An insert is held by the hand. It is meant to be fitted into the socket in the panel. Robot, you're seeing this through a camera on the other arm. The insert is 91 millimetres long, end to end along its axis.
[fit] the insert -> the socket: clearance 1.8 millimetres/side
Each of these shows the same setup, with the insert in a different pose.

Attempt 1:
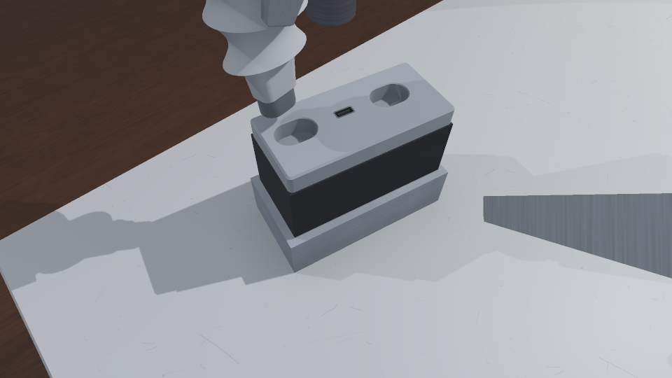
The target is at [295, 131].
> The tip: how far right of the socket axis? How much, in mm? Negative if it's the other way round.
-9.6
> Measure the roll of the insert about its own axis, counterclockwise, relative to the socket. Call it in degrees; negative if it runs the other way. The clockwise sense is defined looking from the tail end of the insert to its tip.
20
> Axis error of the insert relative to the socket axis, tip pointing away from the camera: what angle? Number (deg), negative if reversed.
-6
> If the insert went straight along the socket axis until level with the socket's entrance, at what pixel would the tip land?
[280, 120]

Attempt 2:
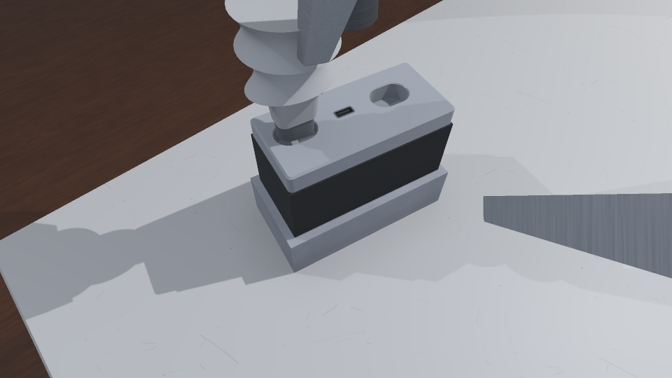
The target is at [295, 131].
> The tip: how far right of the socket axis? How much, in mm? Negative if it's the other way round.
0.0
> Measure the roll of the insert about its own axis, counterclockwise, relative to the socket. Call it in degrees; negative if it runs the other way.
0
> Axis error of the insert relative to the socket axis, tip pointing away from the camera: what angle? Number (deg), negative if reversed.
0
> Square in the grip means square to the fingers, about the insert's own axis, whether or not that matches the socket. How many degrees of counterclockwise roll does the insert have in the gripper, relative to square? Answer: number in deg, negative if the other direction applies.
0
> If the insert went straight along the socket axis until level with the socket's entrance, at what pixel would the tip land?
[295, 131]

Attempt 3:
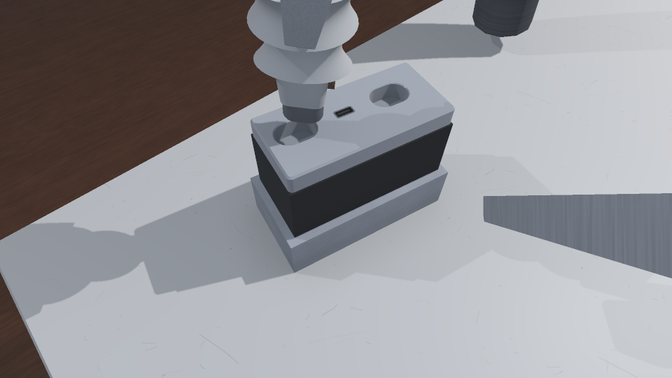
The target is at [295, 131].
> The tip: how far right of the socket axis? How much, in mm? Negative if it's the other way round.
5.8
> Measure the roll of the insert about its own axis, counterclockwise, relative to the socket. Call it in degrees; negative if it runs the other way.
-36
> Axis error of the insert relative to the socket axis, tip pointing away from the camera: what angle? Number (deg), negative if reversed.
1
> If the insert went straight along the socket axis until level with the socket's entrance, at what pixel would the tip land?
[303, 127]

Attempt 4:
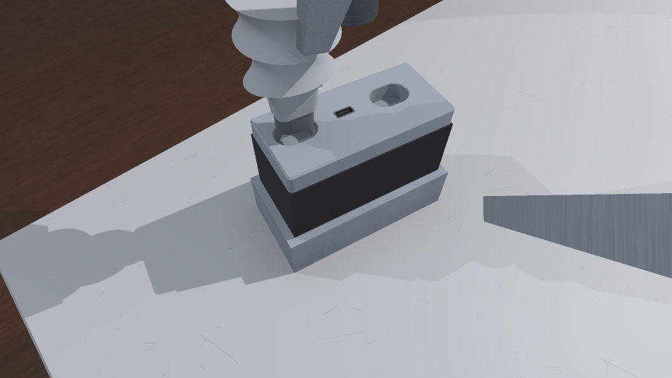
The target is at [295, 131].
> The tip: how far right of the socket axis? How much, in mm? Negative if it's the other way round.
0.0
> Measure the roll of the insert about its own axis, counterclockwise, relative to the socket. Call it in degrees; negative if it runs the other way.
0
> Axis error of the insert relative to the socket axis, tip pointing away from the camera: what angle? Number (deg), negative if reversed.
0
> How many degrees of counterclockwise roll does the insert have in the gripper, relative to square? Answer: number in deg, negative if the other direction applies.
0
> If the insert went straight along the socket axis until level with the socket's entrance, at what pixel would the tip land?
[295, 131]

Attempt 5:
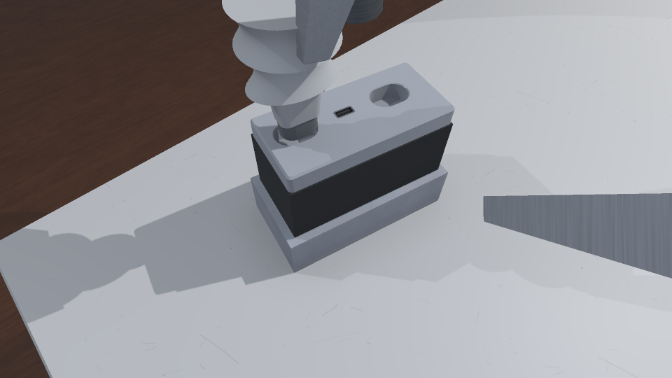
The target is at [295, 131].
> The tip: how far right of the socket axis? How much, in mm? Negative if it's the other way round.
2.1
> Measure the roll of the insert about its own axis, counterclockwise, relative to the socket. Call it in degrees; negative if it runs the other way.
0
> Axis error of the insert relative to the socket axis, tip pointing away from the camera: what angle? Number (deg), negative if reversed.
1
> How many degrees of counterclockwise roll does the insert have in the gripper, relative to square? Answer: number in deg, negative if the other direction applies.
0
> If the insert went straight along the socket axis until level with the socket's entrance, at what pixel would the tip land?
[299, 134]
